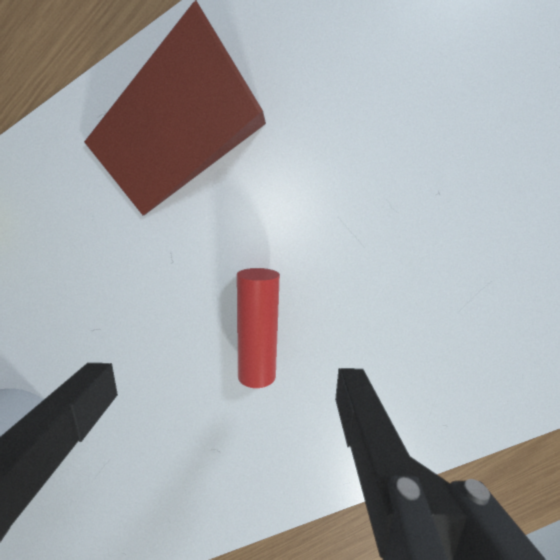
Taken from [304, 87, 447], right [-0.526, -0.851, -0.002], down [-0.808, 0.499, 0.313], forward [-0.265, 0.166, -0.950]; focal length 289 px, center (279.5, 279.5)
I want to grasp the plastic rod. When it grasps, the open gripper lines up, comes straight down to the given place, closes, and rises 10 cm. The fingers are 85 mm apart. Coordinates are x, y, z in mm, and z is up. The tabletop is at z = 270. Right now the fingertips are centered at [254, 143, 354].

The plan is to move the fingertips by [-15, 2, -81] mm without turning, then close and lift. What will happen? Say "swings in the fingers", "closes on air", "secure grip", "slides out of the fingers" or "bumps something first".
secure grip

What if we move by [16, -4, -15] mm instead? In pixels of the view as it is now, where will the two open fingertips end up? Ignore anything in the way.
[116, 323] and [319, 328]

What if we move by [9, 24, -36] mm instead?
[106, 342] and [274, 345]

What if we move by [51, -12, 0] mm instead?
[37, 253] and [295, 259]

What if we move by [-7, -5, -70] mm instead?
[190, 311] and [328, 314]
